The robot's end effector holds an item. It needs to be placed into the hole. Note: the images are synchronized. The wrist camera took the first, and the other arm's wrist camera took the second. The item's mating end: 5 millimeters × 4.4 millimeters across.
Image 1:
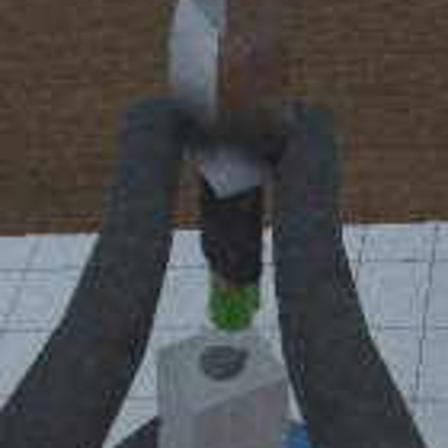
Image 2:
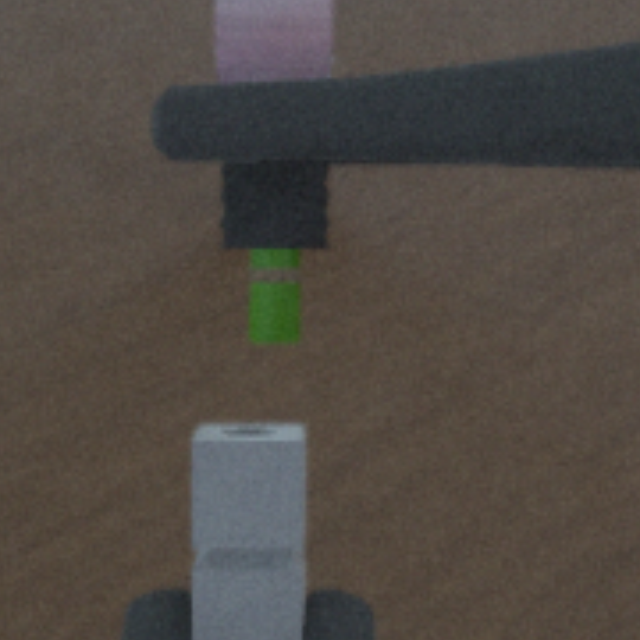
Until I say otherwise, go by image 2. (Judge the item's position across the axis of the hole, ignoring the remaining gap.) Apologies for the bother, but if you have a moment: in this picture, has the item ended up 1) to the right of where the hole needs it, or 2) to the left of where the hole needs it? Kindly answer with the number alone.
1
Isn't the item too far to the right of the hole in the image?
Yes
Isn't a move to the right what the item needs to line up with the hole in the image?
No
